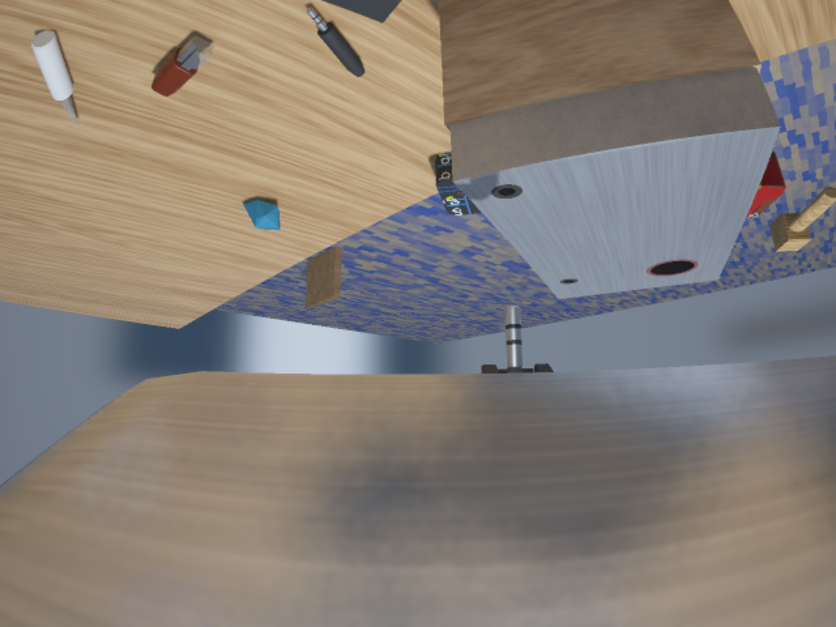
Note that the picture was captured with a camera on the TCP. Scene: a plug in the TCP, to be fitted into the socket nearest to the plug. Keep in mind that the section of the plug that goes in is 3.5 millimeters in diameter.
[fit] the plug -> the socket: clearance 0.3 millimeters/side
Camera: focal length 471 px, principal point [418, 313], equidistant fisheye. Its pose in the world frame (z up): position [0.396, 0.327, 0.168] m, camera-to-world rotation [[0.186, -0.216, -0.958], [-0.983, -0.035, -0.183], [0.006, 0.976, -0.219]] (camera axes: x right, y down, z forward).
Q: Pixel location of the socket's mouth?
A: [506, 191]

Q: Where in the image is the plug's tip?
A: [512, 306]

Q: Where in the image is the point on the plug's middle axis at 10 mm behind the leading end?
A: [514, 351]

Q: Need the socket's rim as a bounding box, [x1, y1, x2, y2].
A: [498, 187, 515, 195]

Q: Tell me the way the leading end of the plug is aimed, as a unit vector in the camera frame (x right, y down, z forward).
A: [0.00, -0.98, 0.17]

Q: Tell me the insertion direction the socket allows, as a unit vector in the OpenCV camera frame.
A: [-0.01, -0.98, 0.22]

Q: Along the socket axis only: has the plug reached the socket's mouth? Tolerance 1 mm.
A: No

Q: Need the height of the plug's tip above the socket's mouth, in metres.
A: 0.0280 m

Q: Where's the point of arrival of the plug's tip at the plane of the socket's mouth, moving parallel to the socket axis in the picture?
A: [504, 193]

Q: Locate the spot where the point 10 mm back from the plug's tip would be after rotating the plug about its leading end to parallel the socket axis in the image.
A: [514, 350]

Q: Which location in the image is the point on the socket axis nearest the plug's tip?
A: [515, 305]

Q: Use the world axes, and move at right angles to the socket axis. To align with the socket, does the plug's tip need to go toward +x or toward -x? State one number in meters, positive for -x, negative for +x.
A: -0.0009

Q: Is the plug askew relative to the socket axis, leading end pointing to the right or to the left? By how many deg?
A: Right, 1°

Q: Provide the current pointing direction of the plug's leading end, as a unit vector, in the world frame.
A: [0.05, 0.01, -1.00]

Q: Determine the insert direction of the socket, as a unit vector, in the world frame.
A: [0.00, 0.00, -1.00]
